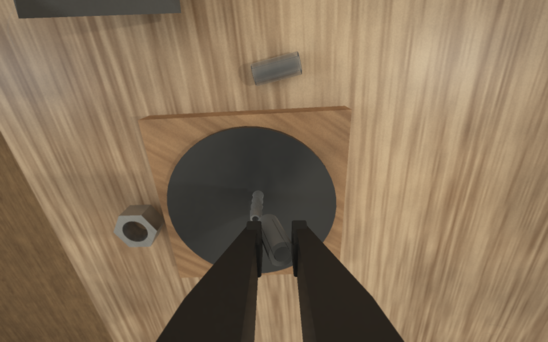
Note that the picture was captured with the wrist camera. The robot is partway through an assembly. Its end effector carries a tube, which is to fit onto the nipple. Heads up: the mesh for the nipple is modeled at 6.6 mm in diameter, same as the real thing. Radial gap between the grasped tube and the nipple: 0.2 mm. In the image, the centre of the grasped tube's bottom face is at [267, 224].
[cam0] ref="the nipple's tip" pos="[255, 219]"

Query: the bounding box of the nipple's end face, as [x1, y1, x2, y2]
[250, 214, 260, 223]

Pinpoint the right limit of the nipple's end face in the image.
[260, 219]

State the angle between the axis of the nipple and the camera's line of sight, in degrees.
35°

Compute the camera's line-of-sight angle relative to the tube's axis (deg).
32°

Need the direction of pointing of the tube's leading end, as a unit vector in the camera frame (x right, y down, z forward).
[-0.26, -0.29, 0.92]

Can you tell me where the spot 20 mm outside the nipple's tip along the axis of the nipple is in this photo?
[252, 245]

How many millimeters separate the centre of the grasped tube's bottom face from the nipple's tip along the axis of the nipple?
1.7 mm

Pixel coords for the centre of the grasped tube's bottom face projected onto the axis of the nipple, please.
[255, 221]

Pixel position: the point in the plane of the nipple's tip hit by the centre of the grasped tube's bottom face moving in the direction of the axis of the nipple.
[267, 222]

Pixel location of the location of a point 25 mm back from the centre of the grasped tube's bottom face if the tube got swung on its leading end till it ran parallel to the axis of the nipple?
[265, 260]

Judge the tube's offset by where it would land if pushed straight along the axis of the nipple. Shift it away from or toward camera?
Toward

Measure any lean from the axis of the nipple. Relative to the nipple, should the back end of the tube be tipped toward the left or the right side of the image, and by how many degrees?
Toward the left side, 15 degrees

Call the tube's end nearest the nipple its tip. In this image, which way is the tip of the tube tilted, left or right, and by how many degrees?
Left, 15 degrees

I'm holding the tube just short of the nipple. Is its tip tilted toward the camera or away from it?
Away from the camera.

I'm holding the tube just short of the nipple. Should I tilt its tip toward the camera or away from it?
Toward the camera.
